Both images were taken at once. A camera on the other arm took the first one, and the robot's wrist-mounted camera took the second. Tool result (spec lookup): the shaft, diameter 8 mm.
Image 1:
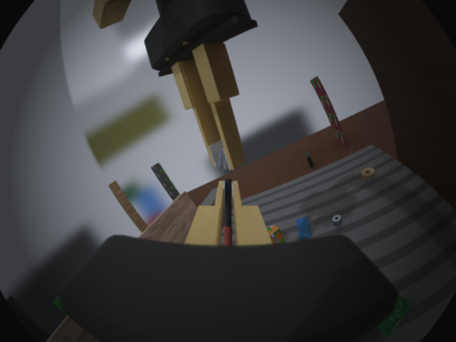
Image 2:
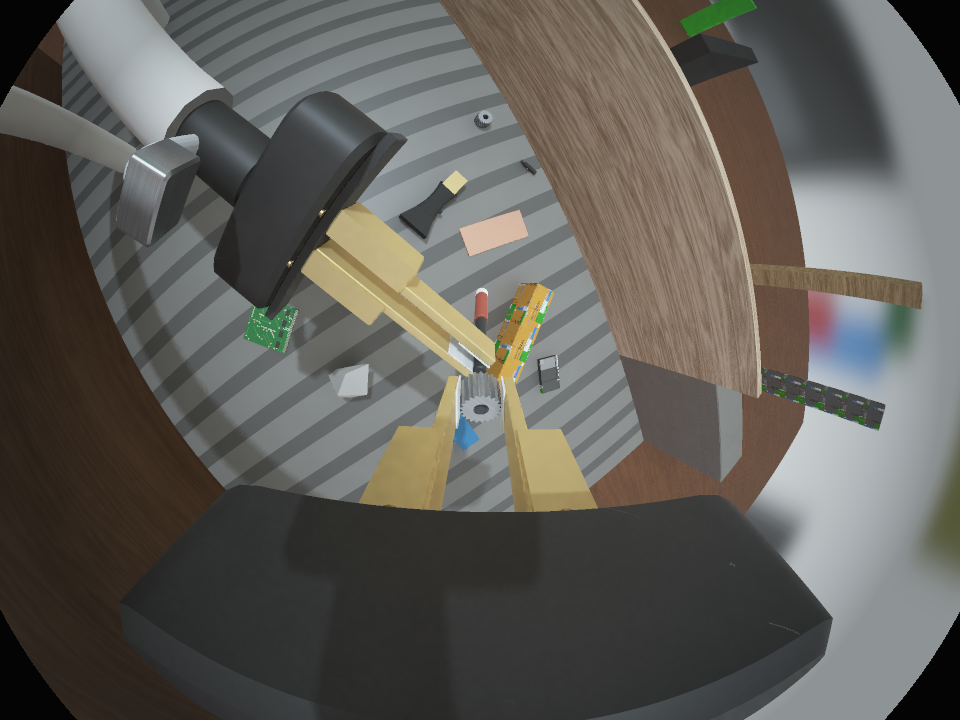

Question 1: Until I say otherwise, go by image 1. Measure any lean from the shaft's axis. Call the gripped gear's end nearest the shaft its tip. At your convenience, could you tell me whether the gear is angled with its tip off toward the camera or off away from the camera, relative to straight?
Toward
